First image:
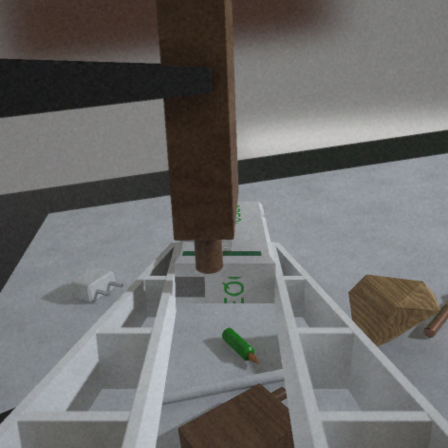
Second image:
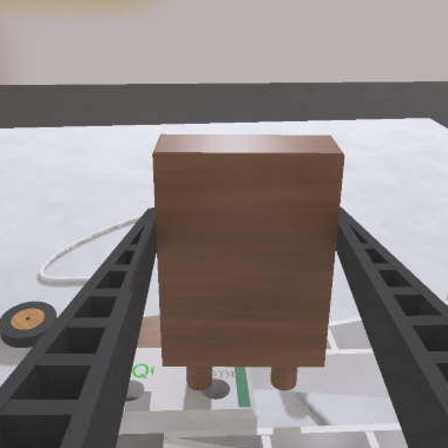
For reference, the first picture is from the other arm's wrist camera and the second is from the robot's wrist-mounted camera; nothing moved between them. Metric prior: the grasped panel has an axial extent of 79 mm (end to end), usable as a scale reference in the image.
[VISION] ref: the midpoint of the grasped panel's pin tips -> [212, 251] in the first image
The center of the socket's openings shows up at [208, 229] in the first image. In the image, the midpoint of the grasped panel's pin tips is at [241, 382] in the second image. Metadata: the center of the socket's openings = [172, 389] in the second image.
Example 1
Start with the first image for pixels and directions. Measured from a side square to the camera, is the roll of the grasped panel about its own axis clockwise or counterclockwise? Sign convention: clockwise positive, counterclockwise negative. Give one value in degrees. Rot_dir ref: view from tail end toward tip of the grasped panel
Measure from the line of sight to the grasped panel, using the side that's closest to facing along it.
6

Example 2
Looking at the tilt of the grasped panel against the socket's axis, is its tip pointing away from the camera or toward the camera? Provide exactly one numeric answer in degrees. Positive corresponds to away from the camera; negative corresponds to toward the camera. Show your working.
If it were straight, the grasped panel would be seen about 66° from end-on
It's seen about 68° from end-on
Its tail end leans 68 - 66 = 2° away from the camera, so its tip points toward the camera
Final answer: -2

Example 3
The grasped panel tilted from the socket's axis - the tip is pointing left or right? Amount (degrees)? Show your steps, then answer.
Tip at [212, 251]
50 mm back along its center line: [204, 96]
If it were straight, that would be at [211, 96]
The difference has a component of 6.9 px left
At about 3.35 px/mm, that's 6.9 / 3.35 = 2.1 mm
Its tail end leans asin(2.1 / 50) = 2° that way, so its tip points right
Final answer: 2° right

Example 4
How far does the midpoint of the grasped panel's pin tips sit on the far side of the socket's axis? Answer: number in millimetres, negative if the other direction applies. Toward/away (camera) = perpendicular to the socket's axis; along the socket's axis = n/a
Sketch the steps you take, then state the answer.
The first image: tip at [212, 251], socket at [208, 229]
The second image: tip at [241, 382], socket at [172, 389]
Let g be the gap along the axis, d the offset away from the first image's camera, and s the offset to the right in the first image
s ≈ 1.3 mm
In the first image it looks -7.3 mm out along the axis: 0.93 g + 0.36 d = -7.3
In the second image it looks 21.5 mm across the axis (right is positive): -1.0 d + 0.01 s = 21.5
Solving: g = 0.5 mm, d = -21.5 mm
Final answer: -21.5

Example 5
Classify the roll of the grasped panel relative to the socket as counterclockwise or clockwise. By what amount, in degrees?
3° clockwise

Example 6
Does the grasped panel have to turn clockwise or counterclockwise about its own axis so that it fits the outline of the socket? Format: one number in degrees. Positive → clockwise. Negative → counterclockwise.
-3

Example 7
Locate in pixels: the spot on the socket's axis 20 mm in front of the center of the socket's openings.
[208, 177]

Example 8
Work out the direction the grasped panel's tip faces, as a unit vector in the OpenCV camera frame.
[0.04, 0.96, 0.26]

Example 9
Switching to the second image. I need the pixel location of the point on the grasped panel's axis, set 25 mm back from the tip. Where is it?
[243, 316]

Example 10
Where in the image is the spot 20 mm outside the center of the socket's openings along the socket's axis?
[172, 334]

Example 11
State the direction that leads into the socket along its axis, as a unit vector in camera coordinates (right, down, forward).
[-0.03, 0.95, 0.32]

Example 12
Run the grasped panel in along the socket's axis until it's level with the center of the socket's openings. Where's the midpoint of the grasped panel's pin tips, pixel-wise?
[241, 383]

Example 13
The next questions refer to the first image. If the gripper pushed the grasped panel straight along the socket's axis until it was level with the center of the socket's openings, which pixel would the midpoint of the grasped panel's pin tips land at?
[212, 253]
